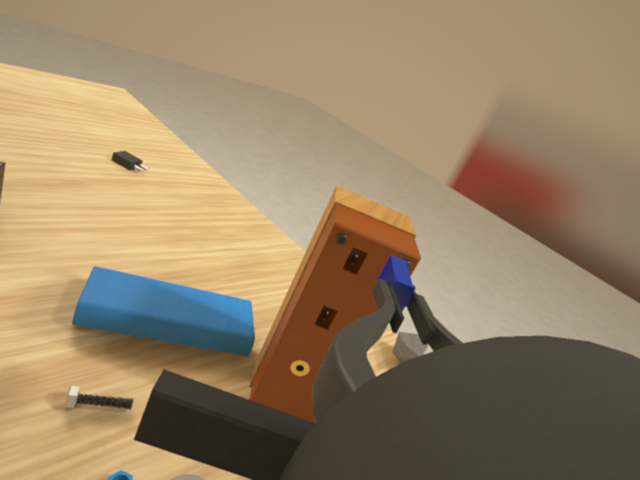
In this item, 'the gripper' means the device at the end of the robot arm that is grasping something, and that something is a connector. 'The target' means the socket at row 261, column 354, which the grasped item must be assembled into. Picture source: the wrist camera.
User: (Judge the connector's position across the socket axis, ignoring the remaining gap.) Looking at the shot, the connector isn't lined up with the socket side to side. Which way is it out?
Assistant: Right
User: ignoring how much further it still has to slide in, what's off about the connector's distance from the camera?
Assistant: it's too close
